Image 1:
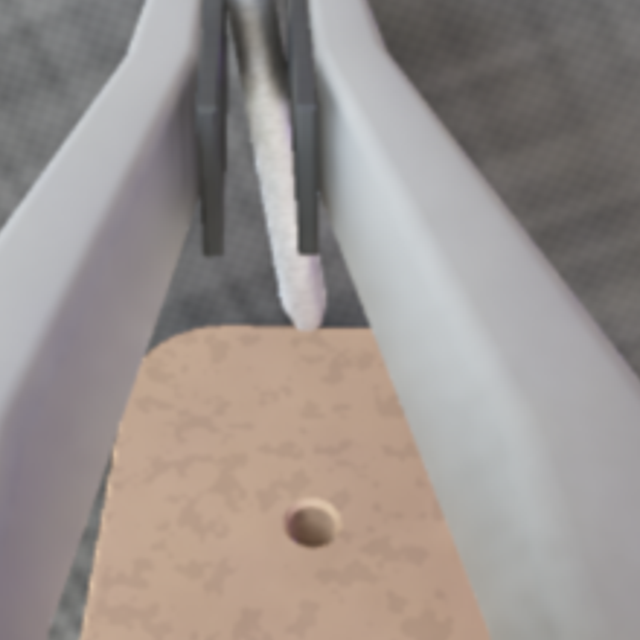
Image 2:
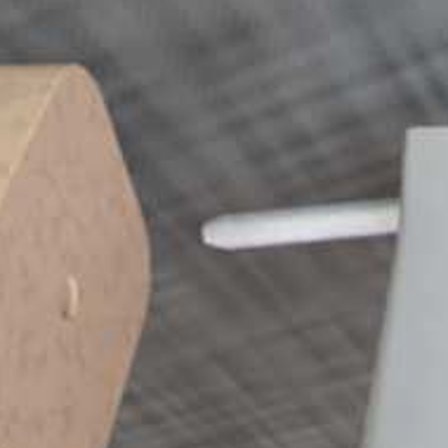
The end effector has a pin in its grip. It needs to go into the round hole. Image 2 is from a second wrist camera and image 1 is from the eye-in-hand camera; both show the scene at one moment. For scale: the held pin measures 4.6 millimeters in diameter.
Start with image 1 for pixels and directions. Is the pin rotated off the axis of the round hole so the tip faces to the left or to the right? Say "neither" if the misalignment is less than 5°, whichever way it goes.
Right
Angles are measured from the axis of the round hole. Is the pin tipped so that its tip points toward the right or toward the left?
Its tip points toward the right.
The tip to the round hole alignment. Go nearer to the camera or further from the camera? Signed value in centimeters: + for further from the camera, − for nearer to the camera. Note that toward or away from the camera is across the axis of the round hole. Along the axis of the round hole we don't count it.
-1.12
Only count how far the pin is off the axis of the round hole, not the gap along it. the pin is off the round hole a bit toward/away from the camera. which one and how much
away, 11.2 mm
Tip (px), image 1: [308, 320]
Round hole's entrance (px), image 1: [312, 523]
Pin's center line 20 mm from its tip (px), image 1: [279, 163]
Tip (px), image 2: [207, 233]
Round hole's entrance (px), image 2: [68, 297]
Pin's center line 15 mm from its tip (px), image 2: [314, 223]
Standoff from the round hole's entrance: 1.61 cm
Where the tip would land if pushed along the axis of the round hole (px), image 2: [90, 234]
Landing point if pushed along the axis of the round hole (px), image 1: [309, 436]
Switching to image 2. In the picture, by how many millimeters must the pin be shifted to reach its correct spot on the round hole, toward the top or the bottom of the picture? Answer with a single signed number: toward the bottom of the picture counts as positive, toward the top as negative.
+8.4 mm
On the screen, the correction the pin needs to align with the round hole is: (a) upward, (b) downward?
(b) downward
